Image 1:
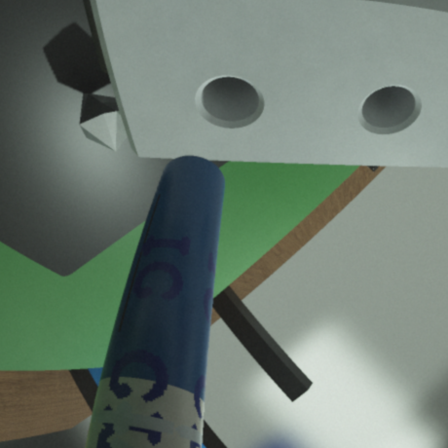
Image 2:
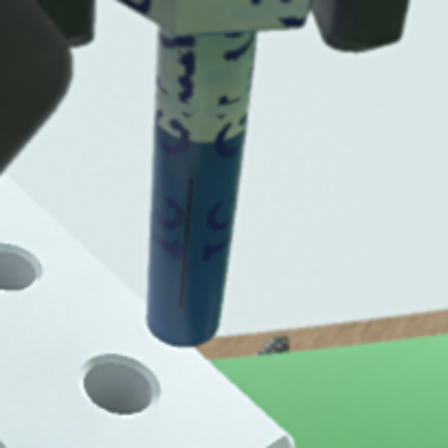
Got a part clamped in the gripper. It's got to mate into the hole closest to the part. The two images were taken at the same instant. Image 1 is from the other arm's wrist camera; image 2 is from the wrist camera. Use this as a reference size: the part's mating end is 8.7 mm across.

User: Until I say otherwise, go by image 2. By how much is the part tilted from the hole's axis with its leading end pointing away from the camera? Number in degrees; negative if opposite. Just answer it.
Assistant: 12
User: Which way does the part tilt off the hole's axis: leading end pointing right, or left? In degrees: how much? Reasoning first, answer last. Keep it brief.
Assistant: Leading end at [182, 322]
30 mm back along its center line: [201, 112]
If it were straight, that would be at [264, 94]
The difference has a component of 54.0 px left
At about 10.57 px/mm, that's 54.0 / 10.57 = 5.1 mm
Its tail end leans asin(5.1 / 30) = 10° that way, so its leading end points right
Answer: 10° right
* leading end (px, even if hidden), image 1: [193, 179]
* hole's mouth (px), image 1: [229, 103]
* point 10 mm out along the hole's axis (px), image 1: [223, 151]
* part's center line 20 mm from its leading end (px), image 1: [167, 302]
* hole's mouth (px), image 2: [119, 383]
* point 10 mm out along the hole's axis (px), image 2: [138, 326]
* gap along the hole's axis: 12.9 mm
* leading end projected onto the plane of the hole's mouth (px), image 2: [154, 396]
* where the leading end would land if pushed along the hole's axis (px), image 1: [205, 115]
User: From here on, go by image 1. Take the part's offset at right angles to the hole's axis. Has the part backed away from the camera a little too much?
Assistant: Yes
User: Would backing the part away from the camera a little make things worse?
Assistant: Yes
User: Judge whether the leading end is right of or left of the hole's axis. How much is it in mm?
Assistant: 3.4 mm left
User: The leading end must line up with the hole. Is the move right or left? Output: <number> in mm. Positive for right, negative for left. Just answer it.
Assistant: 3.4
